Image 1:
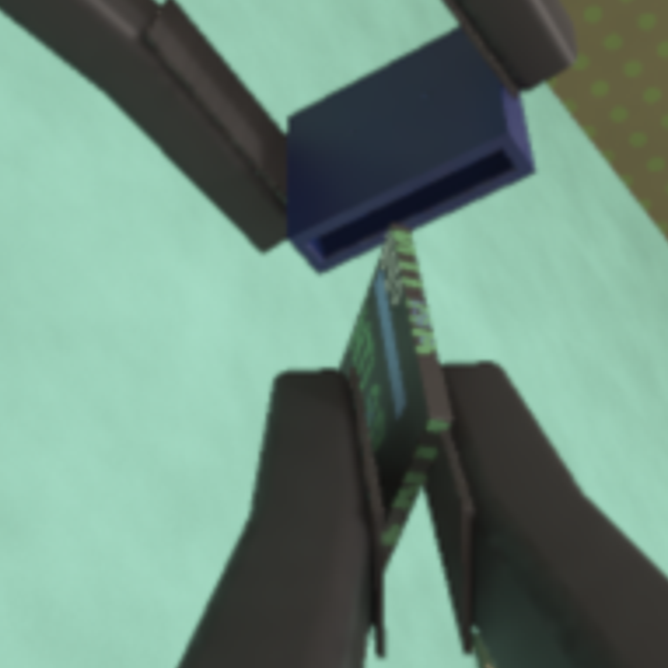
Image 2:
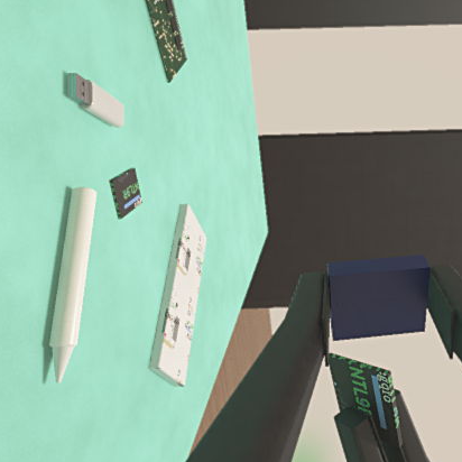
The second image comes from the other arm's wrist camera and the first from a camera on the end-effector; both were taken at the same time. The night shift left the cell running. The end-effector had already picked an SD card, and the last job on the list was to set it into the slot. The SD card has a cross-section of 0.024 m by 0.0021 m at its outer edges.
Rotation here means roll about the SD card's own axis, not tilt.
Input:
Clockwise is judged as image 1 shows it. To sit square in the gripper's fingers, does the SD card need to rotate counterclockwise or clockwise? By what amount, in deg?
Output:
Counterclockwise, 18°
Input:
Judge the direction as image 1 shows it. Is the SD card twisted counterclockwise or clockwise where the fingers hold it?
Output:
Clockwise
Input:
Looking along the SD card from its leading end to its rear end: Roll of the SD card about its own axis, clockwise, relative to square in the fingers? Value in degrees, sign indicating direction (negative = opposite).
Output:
-18
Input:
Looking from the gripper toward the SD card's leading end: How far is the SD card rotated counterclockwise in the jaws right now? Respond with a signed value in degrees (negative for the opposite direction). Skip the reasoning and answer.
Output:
-18
